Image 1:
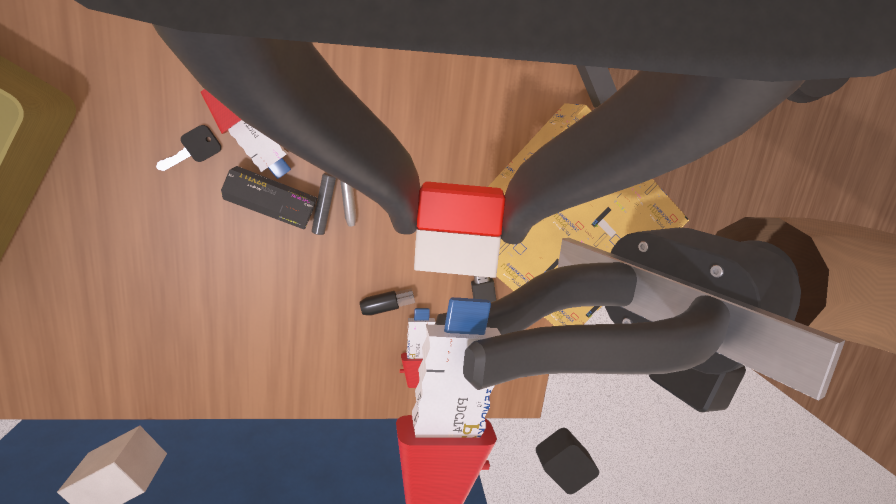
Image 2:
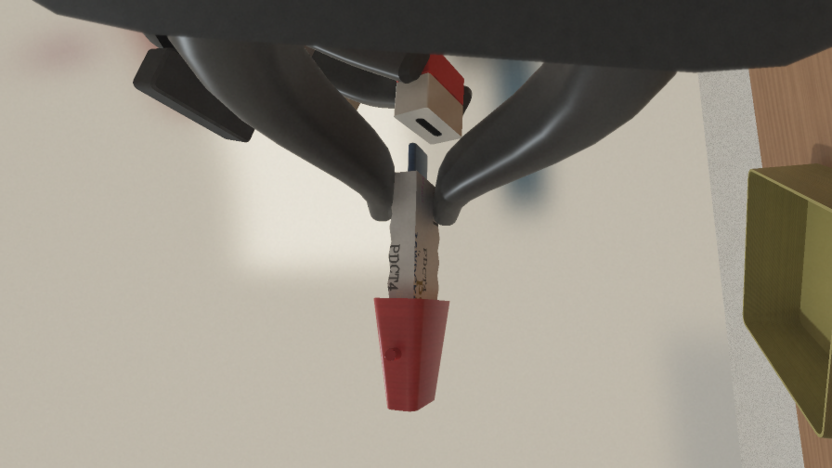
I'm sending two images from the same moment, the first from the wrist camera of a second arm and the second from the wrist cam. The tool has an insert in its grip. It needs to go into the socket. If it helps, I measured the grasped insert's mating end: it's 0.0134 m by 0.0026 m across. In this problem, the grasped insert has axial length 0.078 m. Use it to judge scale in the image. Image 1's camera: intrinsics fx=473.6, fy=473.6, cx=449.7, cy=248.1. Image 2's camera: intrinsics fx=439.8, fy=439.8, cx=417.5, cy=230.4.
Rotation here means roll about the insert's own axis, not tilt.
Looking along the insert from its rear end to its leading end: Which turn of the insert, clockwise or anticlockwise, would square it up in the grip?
clockwise
